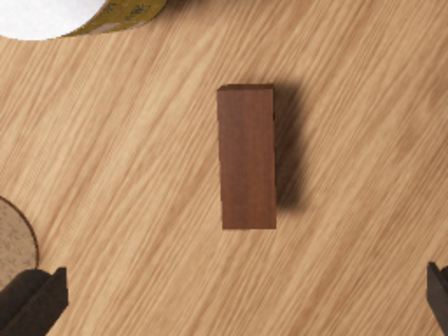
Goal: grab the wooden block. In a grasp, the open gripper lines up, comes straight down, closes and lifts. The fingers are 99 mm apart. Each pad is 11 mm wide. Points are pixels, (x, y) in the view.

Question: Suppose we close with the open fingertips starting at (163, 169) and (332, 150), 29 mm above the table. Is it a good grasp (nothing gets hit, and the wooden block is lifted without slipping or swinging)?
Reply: No.
